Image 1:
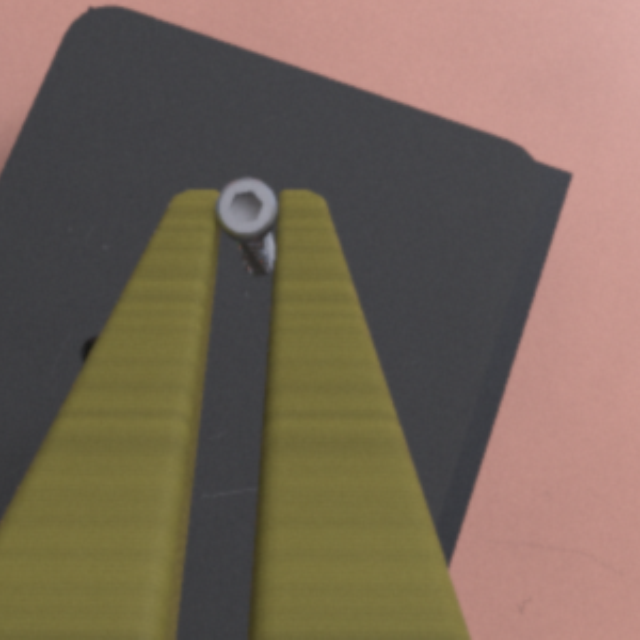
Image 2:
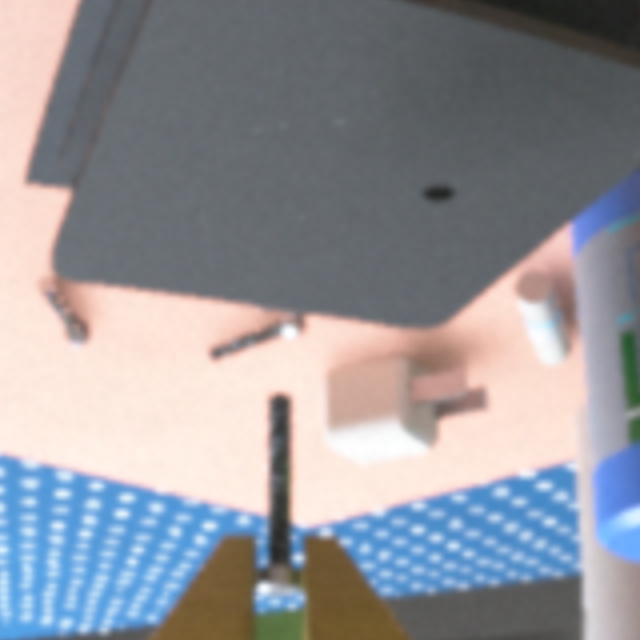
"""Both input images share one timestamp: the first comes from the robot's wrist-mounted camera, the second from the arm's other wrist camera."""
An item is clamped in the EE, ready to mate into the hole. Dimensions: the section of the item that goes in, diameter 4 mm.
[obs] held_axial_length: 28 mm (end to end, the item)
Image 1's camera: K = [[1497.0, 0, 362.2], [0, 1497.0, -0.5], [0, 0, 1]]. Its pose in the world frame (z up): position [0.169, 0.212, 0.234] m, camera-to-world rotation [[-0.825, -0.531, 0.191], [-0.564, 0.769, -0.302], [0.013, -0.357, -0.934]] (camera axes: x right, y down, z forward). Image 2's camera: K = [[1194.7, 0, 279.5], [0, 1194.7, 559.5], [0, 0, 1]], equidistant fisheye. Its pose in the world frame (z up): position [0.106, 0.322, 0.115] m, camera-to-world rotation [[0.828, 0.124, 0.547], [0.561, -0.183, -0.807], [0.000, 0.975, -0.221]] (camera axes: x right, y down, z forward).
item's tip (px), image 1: (260, 260)
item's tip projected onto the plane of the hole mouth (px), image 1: (271, 302)
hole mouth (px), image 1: (97, 354)
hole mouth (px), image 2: (439, 193)
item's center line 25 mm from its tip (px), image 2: (280, 567)
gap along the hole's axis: 30.0 mm
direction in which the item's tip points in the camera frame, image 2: [0.00, -0.98, 0.22]
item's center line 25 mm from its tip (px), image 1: (247, 214)
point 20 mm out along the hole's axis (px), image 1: (73, 332)
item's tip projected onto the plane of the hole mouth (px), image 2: (280, 214)
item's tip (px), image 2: (280, 396)
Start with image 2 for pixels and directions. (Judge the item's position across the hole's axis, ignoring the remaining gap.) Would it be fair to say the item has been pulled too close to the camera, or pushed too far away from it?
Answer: pushed
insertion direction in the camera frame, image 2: [0.00, -0.98, 0.22]
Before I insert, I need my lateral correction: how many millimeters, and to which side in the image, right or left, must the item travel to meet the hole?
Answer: 24.0 mm, right
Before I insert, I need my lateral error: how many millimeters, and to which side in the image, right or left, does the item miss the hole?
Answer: 24.0 mm, left
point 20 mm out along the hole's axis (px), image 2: (446, 314)
